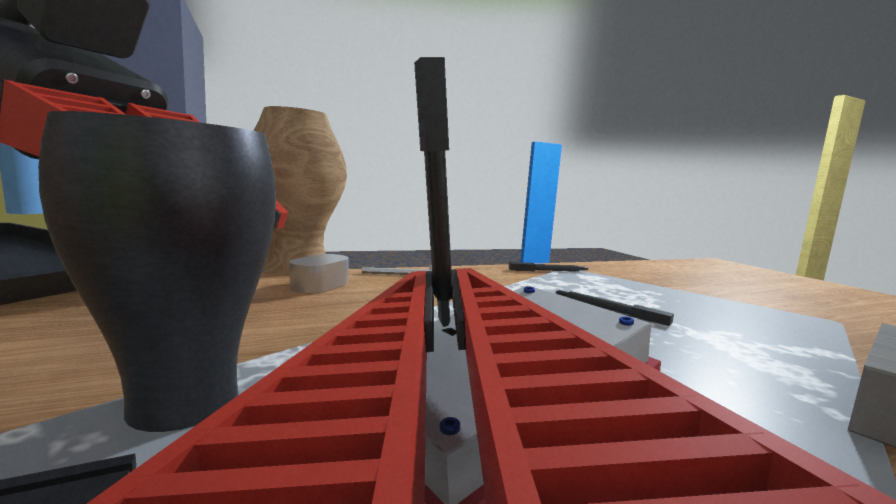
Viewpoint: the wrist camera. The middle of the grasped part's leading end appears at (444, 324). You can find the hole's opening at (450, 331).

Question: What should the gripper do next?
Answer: Turn the grasped part 23° counterclockwise, as seen from its tail end. Move the grasped part 2 mm right. Then guide it straight in.
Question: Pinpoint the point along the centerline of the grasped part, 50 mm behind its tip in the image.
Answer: (435, 167)
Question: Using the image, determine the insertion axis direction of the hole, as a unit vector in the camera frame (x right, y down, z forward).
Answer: [0.05, 0.96, 0.27]
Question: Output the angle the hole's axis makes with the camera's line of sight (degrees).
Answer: 63°
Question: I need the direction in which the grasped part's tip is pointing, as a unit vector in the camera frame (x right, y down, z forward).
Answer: [0.05, 0.96, 0.27]
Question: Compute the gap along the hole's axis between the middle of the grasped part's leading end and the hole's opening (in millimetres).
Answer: 3 mm
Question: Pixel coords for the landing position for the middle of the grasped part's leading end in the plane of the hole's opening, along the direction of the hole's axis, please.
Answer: (445, 331)
